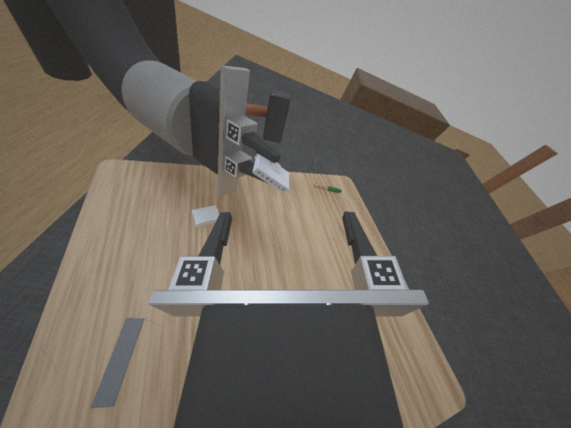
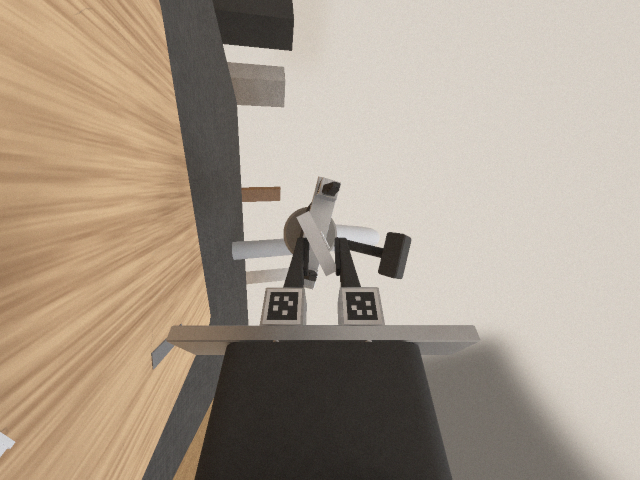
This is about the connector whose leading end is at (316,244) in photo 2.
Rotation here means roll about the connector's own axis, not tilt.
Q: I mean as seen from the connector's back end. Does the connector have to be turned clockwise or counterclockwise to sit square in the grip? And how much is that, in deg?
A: Clockwise, 26 degrees
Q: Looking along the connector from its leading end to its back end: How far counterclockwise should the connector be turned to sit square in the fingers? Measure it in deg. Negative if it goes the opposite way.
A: +26
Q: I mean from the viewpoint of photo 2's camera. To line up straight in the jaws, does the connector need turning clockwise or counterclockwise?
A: Clockwise
